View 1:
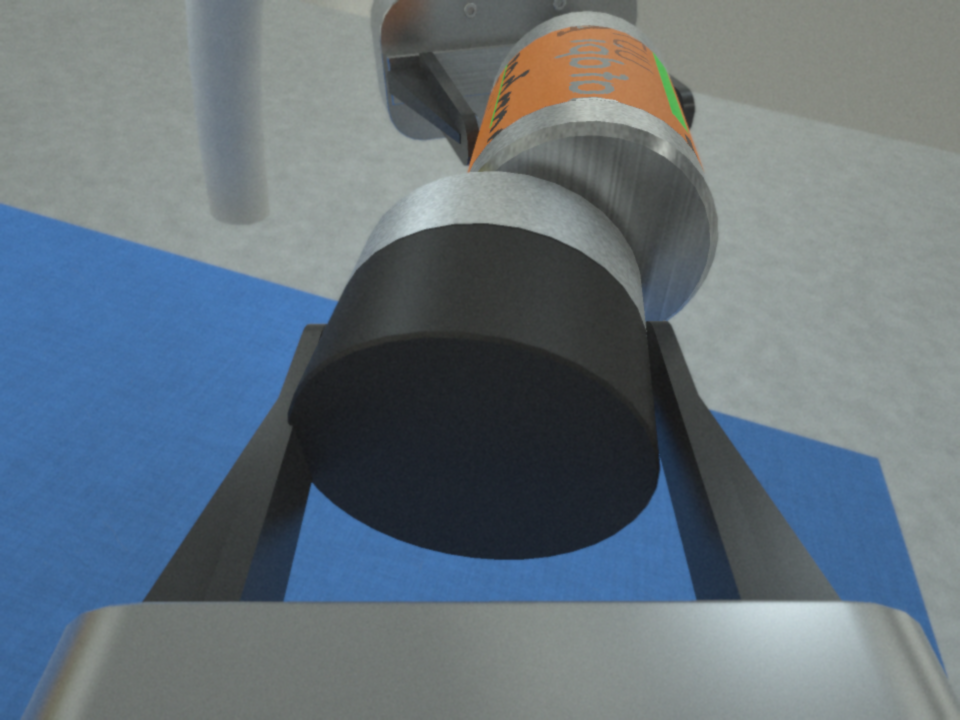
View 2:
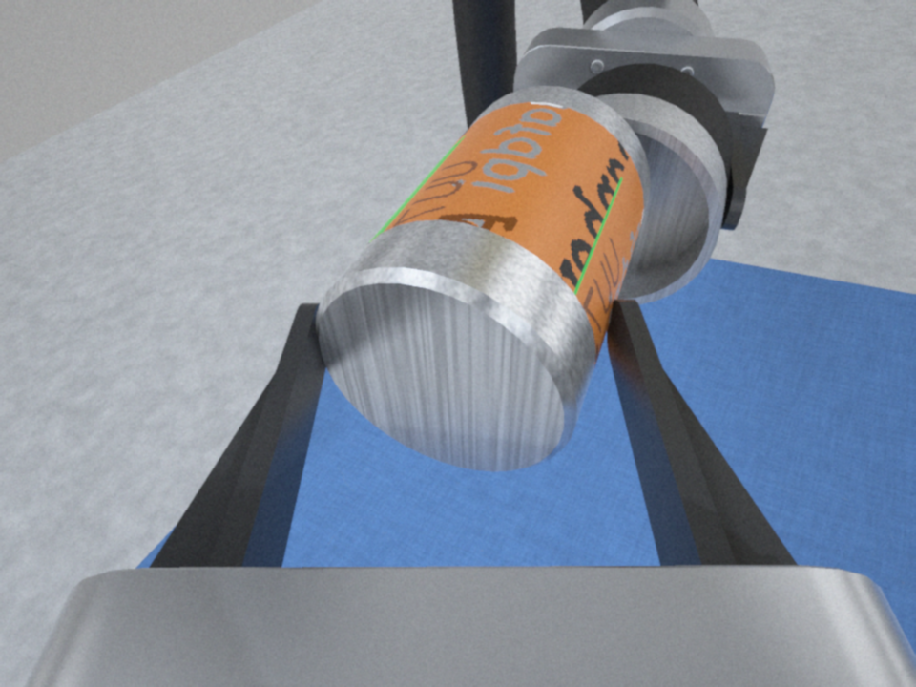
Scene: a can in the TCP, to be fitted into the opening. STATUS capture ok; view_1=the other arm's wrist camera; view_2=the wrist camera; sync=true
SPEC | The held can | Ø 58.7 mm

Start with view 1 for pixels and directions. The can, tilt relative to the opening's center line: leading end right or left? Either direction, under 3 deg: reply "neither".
neither
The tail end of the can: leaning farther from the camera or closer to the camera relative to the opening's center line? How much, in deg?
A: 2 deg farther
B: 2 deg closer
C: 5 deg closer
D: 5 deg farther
A
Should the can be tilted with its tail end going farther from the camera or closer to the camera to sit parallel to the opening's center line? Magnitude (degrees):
2 deg closer
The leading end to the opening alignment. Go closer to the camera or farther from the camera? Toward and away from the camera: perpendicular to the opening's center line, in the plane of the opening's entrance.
Farther
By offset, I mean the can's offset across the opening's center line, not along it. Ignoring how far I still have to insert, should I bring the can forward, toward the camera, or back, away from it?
I should bring it back.
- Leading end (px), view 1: (580, 256)
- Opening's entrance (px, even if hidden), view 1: (497, 302)
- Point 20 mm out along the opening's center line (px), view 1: (505, 254)
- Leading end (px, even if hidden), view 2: (552, 181)
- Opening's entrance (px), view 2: (606, 222)
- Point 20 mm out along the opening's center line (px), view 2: (591, 256)
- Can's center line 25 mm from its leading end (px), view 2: (527, 225)
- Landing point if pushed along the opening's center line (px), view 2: (554, 177)
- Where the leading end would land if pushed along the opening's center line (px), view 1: (580, 264)
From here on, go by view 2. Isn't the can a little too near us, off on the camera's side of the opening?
Yes
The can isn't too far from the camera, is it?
No, it isn't.
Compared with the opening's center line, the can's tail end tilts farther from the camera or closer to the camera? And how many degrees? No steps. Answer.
1 deg farther
